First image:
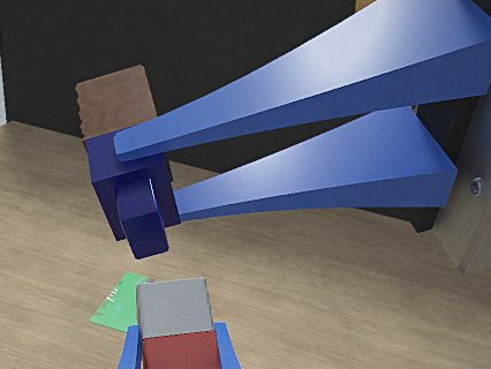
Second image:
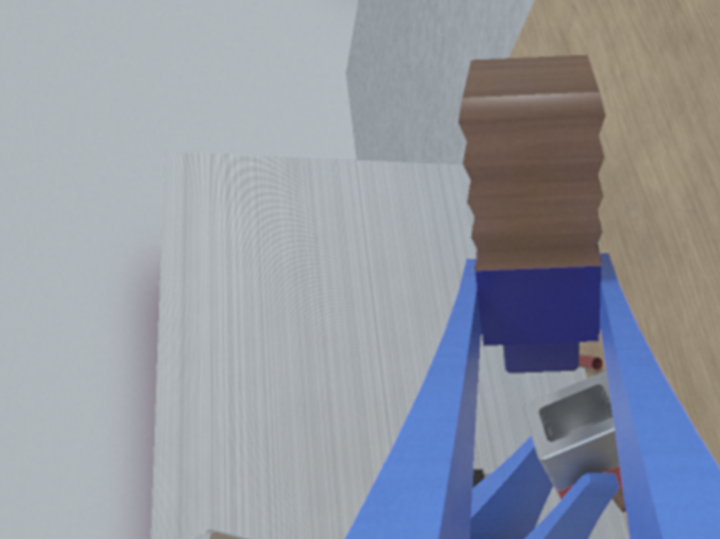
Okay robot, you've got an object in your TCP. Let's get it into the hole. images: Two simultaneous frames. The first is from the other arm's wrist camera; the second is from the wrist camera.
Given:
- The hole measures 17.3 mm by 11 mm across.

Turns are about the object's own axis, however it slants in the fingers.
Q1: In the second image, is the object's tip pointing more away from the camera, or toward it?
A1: away
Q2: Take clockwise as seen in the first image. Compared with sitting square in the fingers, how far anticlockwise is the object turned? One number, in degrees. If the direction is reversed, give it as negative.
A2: 0
